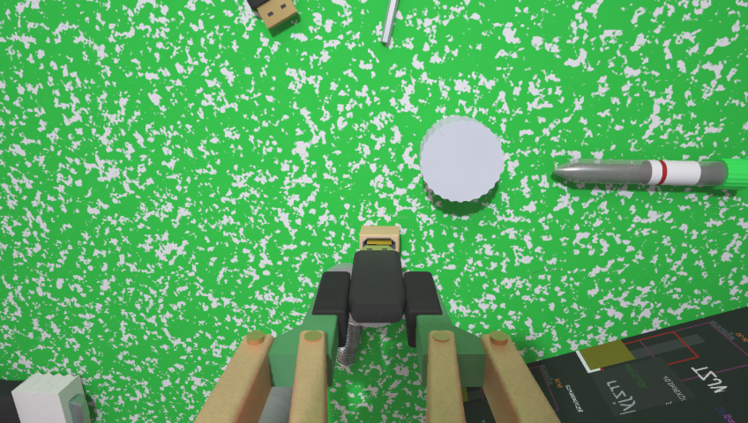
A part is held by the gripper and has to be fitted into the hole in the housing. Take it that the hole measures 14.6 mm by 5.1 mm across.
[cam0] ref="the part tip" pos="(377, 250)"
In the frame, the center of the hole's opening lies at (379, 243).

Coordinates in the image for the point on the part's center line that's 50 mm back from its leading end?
(377, 312)
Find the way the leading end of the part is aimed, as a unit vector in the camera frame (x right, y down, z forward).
[0.00, -0.30, 0.96]
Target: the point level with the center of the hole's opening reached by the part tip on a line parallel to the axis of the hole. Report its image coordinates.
(379, 239)
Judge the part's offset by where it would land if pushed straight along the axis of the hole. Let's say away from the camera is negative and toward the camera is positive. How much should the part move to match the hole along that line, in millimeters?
-2 mm
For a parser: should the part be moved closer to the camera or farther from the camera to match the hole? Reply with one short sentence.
It should be moved farther from the camera.
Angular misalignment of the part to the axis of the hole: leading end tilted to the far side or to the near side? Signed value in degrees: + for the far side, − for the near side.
+1
